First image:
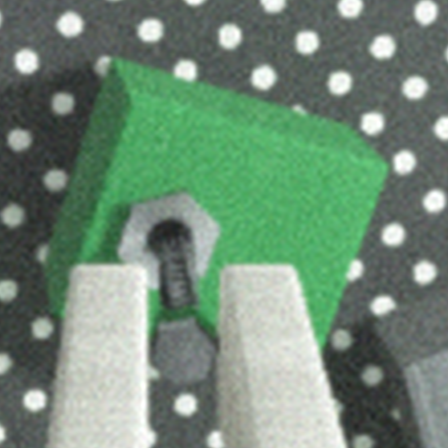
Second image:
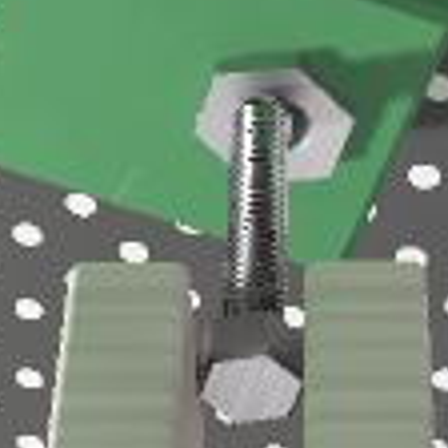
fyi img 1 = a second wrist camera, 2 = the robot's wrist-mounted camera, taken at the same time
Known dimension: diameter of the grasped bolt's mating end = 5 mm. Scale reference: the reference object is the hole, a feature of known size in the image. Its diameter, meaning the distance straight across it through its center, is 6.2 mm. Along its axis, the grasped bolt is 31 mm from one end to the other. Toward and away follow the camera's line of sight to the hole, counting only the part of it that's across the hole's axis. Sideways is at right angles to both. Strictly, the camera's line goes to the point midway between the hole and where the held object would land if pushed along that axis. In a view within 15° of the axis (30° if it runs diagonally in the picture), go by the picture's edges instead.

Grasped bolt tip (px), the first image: (176,254)
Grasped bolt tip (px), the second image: (260,114)
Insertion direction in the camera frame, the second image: [0.17, -0.63, 0.76]
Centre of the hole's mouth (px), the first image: (169,241)
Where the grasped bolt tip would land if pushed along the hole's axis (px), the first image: (175,252)
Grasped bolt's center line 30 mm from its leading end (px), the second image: (251,380)
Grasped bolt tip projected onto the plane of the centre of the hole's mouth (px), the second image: (261,111)
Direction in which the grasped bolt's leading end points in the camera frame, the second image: [0.04, -0.64, 0.77]
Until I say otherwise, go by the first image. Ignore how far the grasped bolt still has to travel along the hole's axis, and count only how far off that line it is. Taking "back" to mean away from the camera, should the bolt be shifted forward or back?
forward
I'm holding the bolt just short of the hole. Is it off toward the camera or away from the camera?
It's off away from the camera.
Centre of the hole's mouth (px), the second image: (273,127)
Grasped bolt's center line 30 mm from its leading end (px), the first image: (182,350)
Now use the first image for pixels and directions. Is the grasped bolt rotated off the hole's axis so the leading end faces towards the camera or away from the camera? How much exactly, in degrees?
Away, 3°
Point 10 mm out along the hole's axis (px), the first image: (181,269)
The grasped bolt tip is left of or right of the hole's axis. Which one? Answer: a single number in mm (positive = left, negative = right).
0
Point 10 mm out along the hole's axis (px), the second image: (254,206)
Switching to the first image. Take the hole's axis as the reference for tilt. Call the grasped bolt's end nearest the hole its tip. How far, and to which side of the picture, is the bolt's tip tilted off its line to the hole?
7° to the right
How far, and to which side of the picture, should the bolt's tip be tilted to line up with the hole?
7° to the left
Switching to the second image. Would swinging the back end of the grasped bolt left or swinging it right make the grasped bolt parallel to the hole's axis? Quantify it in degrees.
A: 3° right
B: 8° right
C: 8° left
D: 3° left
C
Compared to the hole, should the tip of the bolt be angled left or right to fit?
Right.
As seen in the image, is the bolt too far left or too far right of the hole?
Too far left
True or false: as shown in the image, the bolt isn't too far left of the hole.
False
